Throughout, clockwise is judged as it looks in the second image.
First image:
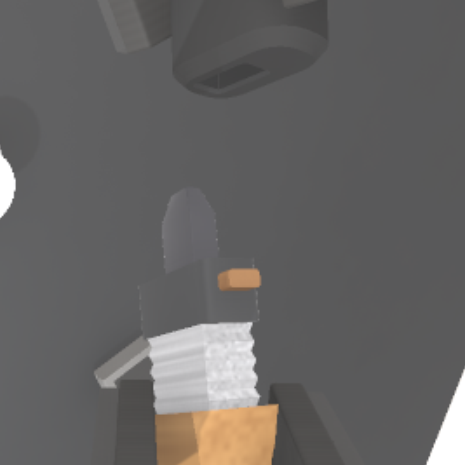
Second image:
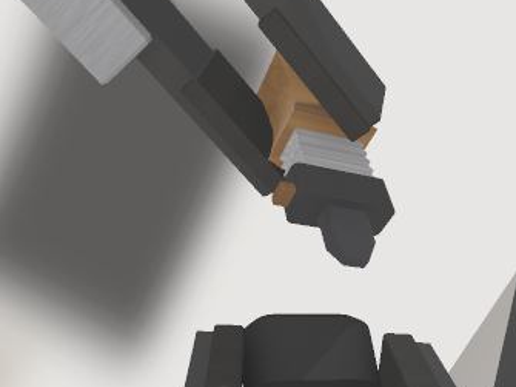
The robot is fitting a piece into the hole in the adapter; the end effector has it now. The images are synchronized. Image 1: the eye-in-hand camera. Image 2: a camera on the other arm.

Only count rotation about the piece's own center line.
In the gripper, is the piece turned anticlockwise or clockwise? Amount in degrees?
25 deg anticlockwise
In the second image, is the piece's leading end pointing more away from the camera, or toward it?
Toward
